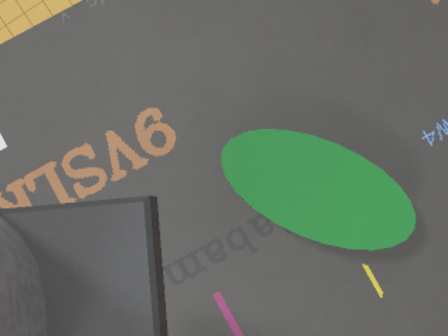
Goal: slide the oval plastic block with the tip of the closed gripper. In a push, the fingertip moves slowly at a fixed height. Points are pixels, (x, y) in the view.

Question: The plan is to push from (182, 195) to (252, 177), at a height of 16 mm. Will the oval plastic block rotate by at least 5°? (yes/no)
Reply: yes
